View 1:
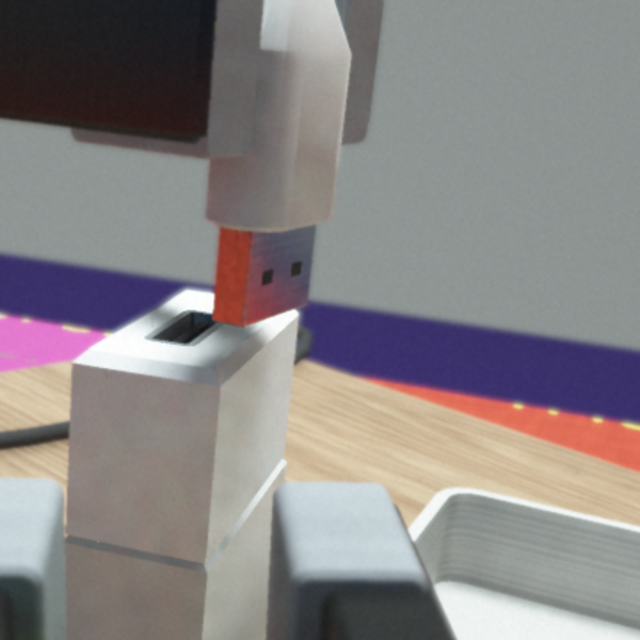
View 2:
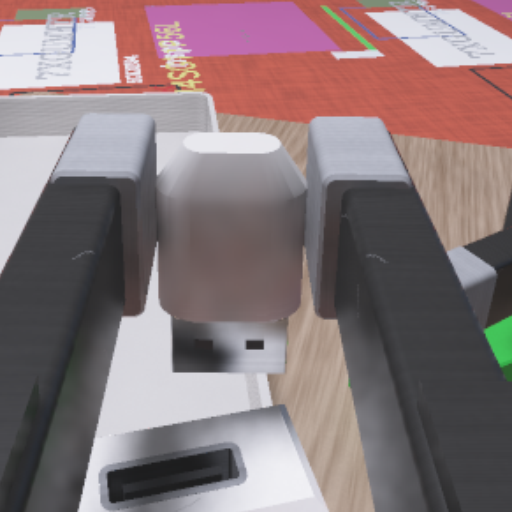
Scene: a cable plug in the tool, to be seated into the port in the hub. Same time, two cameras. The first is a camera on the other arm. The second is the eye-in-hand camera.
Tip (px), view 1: [261, 313]
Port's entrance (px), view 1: [189, 327]
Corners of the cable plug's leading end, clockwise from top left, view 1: [210, 321], [277, 299], [308, 305], [243, 328]
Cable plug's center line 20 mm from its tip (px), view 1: [277, 150]
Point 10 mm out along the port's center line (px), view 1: [195, 256]
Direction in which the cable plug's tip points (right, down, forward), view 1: [-0.07, 0.94, 0.34]
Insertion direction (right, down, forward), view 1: [-0.07, 0.94, 0.34]
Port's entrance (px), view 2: [173, 474]
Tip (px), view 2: [229, 363]
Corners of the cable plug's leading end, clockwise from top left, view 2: [174, 352], [284, 353], [286, 375], [171, 373]
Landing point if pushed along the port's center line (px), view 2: [228, 394]
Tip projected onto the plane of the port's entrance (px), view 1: [257, 359]

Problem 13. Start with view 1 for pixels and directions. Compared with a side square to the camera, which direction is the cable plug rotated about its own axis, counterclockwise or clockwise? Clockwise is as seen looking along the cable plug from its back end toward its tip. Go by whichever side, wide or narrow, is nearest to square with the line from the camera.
Clockwise

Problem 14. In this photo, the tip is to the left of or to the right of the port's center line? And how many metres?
0.0093 m right

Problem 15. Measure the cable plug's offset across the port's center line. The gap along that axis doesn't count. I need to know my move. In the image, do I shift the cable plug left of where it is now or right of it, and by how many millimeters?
Left of it, 9.3 mm

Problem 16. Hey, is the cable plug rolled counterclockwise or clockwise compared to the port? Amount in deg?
14° clockwise

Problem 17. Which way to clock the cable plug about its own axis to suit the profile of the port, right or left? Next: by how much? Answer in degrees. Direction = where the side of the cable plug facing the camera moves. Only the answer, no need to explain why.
14° right

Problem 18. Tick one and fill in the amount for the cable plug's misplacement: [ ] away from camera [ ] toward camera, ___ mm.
Toward camera, 13.9 mm
